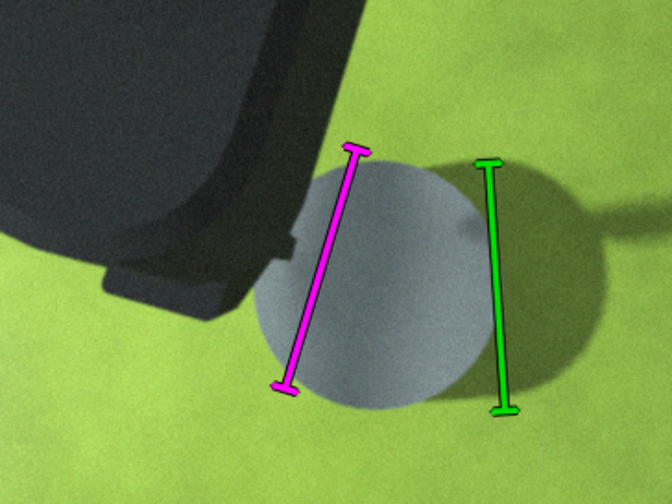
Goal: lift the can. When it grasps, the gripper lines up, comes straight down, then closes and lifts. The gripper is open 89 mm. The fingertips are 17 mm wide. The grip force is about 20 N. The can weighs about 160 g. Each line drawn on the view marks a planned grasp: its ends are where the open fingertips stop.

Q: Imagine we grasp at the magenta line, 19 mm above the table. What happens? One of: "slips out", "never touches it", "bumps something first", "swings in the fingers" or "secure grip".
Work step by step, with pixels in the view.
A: Open fingertips: [284, 388] and [356, 149]
Way in: clear.
The fingers overlap it by 16 mm from their tips.
Width at the pads: 79 mm
Once gripped, the pads press on it about 20° from head-on.
Weight: about 160 g
Center of mass: [379, 285], 22 mm horizontally from the middle of where it's gripped
The pads can hold that.
Answer: secure grip
